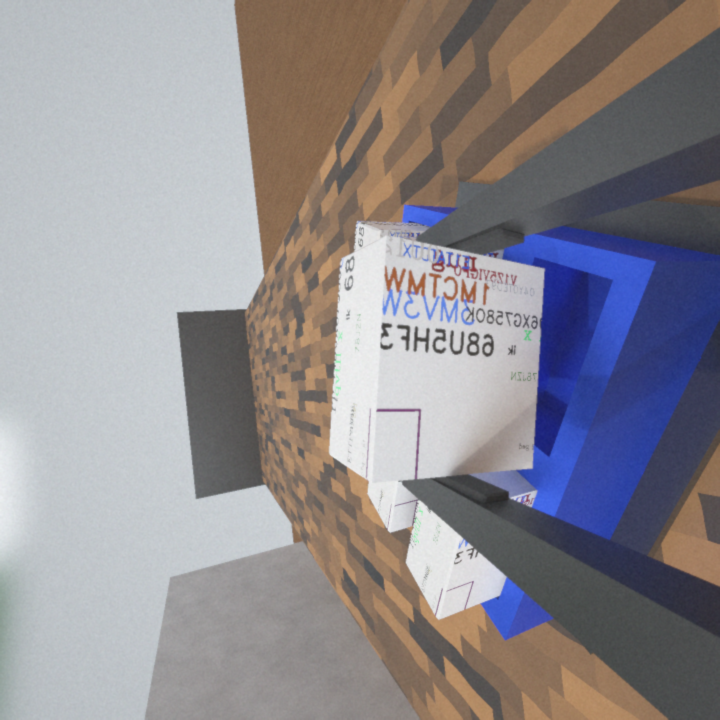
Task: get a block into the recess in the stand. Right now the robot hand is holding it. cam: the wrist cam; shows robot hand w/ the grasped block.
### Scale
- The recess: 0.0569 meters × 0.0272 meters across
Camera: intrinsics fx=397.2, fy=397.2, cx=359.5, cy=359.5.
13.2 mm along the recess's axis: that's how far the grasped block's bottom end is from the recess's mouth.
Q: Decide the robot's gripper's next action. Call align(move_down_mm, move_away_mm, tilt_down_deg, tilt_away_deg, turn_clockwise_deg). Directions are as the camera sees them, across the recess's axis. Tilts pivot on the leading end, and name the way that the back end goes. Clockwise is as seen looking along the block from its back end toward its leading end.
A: align(-1.2, -1.6, 8, 4, 24)
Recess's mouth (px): (541, 358)
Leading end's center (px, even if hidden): (505, 366)
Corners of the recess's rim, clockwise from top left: (534, 256), (613, 279), (549, 457), (493, 411)
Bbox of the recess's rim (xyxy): [493, 256, 613, 457]
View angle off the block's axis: 44°
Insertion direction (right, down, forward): [0.92, -0.10, 0.37]
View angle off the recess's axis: 44°
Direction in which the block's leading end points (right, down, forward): [0.90, 0.05, 0.43]
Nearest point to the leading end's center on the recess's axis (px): (508, 362)
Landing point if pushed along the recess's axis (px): (538, 362)
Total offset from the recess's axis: 2.0 mm
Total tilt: 9°
